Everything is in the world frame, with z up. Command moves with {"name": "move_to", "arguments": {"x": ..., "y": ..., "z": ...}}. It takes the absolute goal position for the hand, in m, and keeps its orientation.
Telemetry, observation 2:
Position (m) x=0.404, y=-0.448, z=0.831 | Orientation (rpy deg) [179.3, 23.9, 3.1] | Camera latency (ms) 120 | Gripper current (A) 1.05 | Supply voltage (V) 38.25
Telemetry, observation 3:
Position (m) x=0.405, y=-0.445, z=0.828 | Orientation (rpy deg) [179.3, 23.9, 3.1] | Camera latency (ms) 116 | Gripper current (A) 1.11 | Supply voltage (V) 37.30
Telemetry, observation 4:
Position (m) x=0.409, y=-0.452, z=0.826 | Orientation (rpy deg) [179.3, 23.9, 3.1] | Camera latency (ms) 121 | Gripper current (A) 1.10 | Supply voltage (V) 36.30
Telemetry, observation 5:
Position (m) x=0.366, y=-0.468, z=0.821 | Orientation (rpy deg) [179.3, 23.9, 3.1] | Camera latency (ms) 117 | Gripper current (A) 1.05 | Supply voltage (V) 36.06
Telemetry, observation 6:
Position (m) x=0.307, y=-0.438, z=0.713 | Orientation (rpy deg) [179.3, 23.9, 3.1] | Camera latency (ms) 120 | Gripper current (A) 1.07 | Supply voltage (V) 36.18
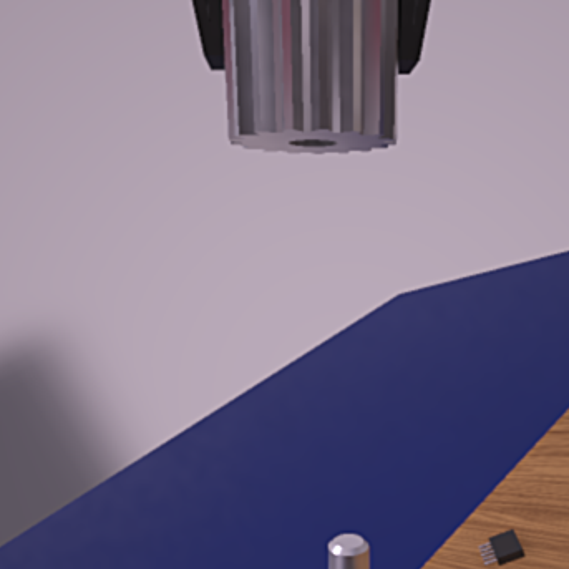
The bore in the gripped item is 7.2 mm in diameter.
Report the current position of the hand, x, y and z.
x=0.307, y=-0.438, z=0.713
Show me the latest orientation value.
[179.3, 23.9, 3.1]
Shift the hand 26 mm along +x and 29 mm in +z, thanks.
{"name": "move_to", "arguments": {"x": 0.333, "y": -0.438, "z": 0.742}}
